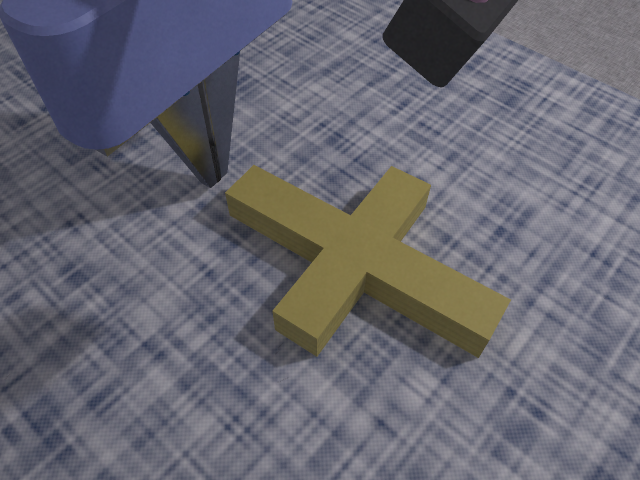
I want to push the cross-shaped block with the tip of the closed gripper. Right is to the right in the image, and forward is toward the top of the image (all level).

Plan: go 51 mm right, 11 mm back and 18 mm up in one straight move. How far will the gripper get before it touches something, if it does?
About 19 mm
